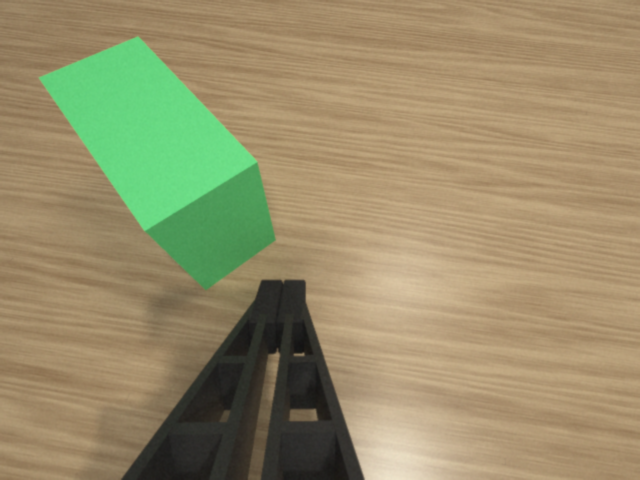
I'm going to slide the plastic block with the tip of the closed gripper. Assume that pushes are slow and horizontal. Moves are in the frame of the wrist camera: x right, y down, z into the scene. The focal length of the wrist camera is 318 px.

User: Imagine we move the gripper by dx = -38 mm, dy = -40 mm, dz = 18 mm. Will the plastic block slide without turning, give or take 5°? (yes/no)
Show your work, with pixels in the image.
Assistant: The push goes from [283, 293] to [197, 189].
In the image, it goes mostly up.
The center of mass is at [173, 170]. Projected to the push's height, it's at [149, 131].
The push's line passes through the center of mass.
Pushing up, through the center of mass, slides it with almost no turn.
Answer: yes

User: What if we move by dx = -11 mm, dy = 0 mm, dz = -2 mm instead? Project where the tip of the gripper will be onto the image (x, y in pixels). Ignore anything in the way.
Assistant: [252, 294]
